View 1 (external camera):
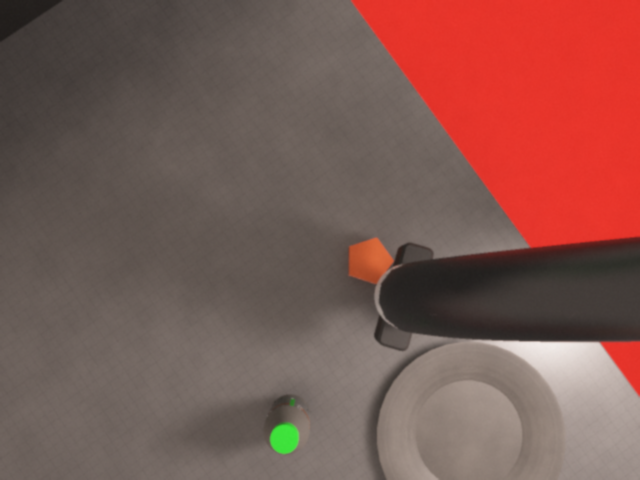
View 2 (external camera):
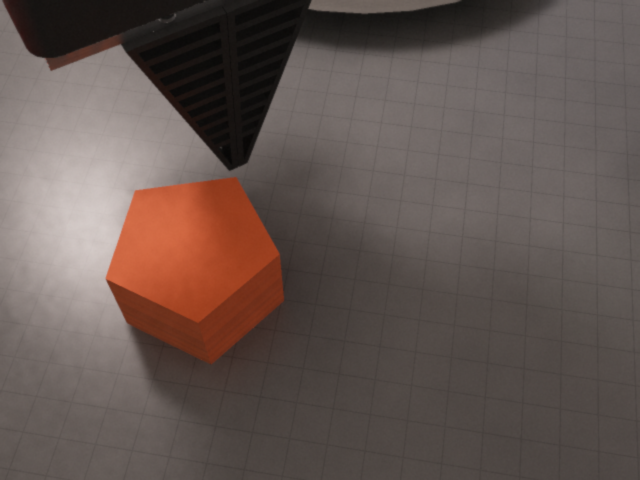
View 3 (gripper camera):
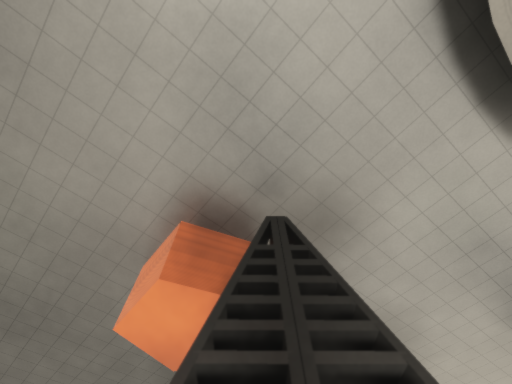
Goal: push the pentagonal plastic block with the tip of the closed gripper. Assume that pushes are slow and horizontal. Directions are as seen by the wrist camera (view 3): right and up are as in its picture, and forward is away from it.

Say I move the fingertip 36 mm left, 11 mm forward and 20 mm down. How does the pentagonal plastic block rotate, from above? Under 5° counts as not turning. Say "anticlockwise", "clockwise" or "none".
anticlockwise

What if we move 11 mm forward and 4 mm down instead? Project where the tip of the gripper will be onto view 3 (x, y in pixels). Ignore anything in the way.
[273, 230]

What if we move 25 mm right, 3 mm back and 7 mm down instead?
[343, 244]

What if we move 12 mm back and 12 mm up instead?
[278, 195]

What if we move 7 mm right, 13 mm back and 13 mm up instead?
[300, 191]
